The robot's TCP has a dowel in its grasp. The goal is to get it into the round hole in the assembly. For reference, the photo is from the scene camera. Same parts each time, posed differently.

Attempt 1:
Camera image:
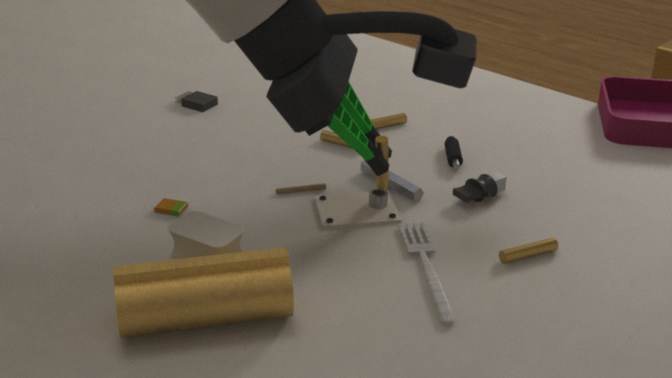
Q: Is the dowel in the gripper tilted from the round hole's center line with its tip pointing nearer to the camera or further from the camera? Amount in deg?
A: Further, 7 degrees

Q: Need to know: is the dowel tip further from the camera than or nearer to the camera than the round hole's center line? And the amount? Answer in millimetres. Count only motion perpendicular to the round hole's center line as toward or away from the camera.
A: Further, 3.6 mm

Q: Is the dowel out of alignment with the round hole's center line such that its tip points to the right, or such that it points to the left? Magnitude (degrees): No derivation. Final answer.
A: Right, 3 degrees
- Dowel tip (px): (382, 186)
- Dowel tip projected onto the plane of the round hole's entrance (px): (382, 190)

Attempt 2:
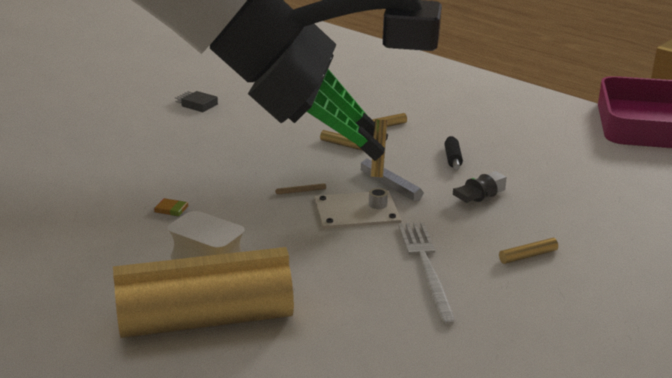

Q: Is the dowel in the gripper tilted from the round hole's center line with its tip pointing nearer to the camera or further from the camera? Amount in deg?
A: Nearer, 28 degrees

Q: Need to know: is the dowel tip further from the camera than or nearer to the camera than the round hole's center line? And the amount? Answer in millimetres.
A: Further, 2.4 mm

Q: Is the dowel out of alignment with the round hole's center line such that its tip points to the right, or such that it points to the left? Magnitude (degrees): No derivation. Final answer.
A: Left, 2 degrees
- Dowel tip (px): (376, 177)
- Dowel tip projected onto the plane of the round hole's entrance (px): (376, 190)

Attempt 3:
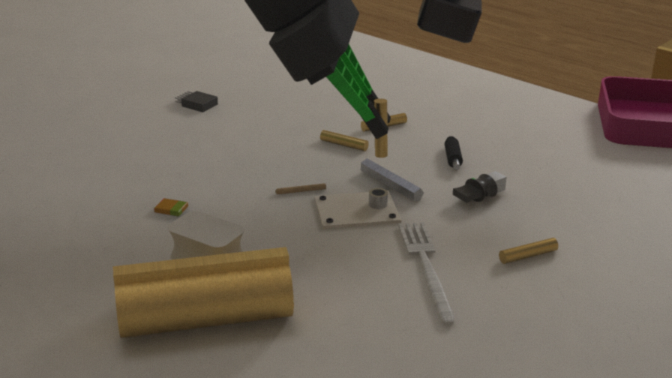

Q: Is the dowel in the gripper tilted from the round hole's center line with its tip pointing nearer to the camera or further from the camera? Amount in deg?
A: Nearer, 2 degrees

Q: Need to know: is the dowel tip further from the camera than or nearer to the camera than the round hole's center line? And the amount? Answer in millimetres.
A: Further, 1.1 mm

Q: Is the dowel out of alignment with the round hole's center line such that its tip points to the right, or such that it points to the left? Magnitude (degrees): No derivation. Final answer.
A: Right, 2 degrees
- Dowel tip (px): (381, 155)
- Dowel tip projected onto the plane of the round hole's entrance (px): (380, 191)

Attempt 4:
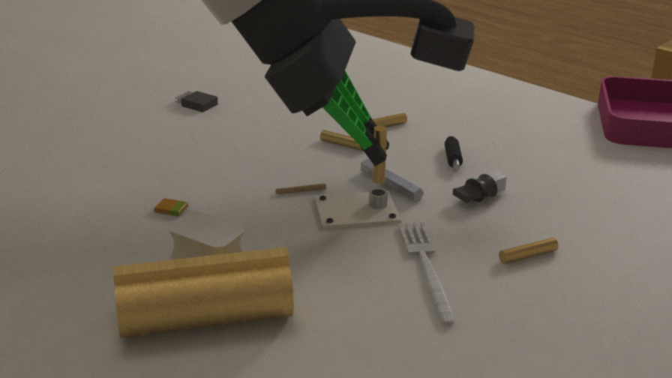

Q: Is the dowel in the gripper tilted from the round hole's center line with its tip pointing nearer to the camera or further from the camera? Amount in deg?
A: 0 degrees

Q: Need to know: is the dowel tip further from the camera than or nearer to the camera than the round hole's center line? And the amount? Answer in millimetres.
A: 0.0 mm

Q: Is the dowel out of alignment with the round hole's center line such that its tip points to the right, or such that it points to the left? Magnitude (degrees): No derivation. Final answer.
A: 0 degrees
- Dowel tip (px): (378, 180)
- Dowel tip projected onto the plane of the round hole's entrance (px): (378, 192)

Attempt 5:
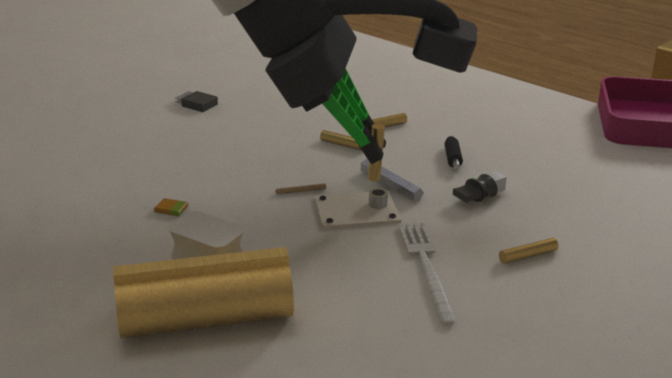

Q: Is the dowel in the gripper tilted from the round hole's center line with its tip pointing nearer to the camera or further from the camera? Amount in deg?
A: 0 degrees

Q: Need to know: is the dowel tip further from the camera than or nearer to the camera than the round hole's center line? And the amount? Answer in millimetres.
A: Nearer, 0.7 mm

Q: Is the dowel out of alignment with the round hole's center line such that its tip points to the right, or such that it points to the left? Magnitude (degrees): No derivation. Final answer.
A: Left, 3 degrees
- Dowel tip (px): (374, 178)
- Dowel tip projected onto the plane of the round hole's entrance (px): (373, 192)

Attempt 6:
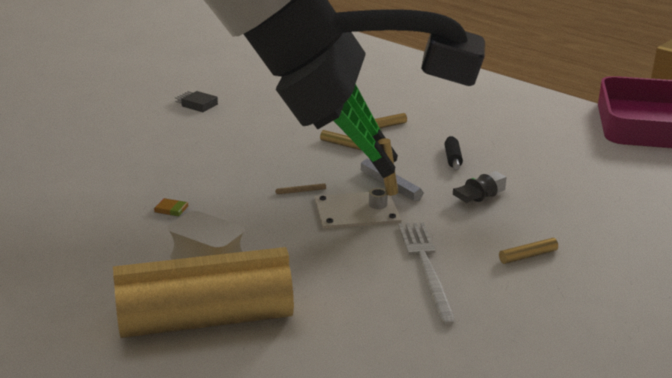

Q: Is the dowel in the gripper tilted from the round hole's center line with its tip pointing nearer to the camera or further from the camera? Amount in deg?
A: Nearer, 1 degree

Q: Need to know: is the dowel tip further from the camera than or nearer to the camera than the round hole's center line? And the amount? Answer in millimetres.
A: Nearer, 1.7 mm

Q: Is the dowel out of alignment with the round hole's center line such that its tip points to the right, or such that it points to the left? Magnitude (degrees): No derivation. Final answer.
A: Right, 10 degrees
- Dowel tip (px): (392, 192)
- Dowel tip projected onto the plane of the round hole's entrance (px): (392, 194)

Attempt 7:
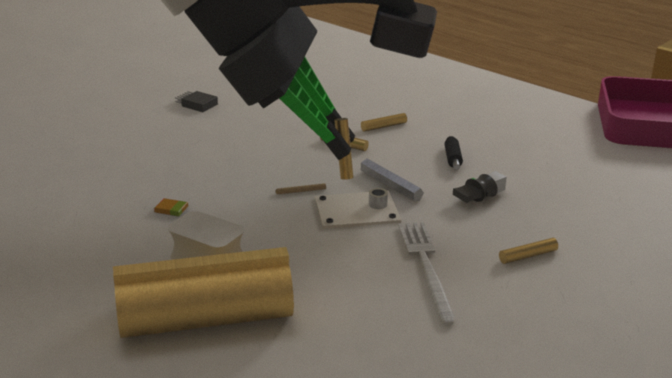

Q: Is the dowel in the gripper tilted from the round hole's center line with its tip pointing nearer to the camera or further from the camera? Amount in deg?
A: Nearer, 14 degrees

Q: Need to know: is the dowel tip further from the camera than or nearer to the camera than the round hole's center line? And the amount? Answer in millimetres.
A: Nearer, 24.6 mm

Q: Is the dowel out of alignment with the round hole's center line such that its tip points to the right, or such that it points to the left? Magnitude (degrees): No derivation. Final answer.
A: Right, 7 degrees
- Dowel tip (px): (347, 177)
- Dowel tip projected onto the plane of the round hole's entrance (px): (346, 208)

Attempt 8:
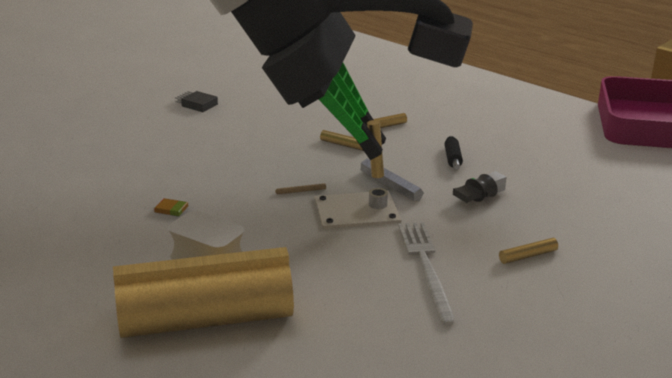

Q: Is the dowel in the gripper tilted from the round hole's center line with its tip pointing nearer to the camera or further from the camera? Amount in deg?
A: Nearer, 3 degrees

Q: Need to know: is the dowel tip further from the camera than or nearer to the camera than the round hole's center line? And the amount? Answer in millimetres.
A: Further, 3.6 mm

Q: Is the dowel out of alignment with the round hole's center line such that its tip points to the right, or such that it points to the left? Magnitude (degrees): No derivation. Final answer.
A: Right, 6 degrees
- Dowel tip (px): (378, 175)
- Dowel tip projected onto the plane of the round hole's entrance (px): (377, 190)
